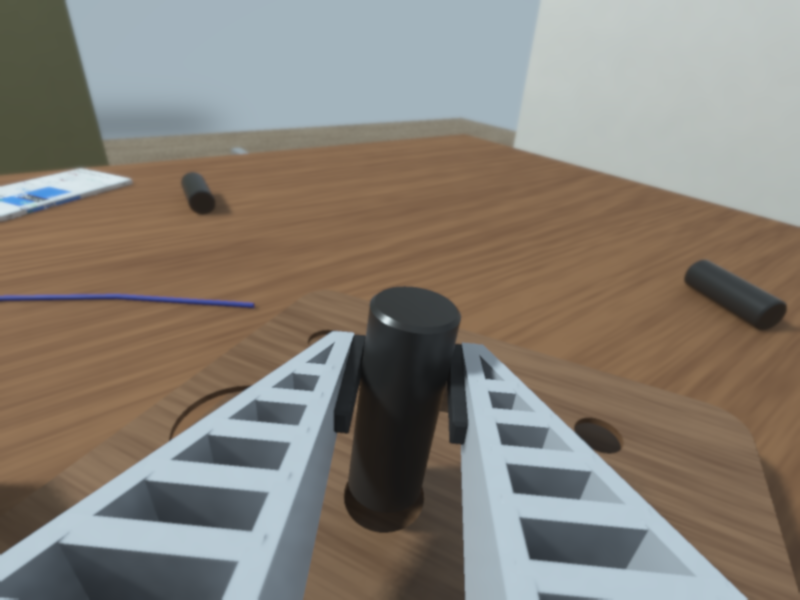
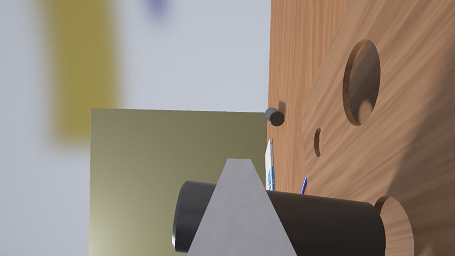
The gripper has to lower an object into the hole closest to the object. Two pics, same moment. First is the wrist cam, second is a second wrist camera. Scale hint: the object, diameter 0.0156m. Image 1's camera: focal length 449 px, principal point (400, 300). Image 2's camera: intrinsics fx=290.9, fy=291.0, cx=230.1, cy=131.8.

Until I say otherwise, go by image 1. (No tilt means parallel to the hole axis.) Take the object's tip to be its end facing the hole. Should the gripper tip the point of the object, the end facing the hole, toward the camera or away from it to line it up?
Away from it

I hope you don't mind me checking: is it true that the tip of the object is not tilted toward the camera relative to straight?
No

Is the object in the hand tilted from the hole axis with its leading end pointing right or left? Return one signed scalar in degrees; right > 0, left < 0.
-4

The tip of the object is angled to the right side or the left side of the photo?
It is angled to the left side.

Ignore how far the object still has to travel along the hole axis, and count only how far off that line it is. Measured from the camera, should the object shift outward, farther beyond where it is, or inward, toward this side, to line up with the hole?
Outward
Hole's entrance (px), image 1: (384, 494)
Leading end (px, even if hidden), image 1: (384, 482)
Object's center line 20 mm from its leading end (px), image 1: (397, 409)
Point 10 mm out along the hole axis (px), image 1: (386, 463)
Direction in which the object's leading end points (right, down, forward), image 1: [-0.14, 0.88, 0.45]
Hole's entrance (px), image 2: (389, 235)
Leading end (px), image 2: (368, 237)
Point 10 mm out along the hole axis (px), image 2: (345, 233)
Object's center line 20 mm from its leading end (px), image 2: (280, 226)
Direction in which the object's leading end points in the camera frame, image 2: [0.99, 0.12, 0.00]
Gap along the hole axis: 5.0 mm
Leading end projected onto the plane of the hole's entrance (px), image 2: (391, 238)
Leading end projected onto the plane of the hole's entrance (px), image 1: (383, 497)

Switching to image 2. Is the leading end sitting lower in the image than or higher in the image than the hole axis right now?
Lower
